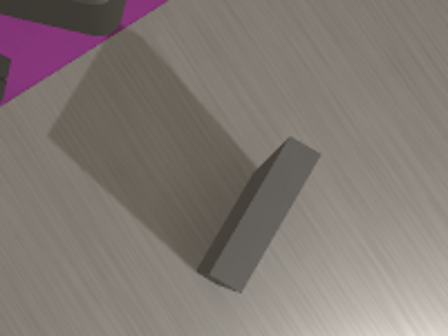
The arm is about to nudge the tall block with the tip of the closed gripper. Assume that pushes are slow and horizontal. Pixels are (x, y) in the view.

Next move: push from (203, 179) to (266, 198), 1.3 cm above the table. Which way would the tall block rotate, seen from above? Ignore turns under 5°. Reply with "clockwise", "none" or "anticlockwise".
clockwise
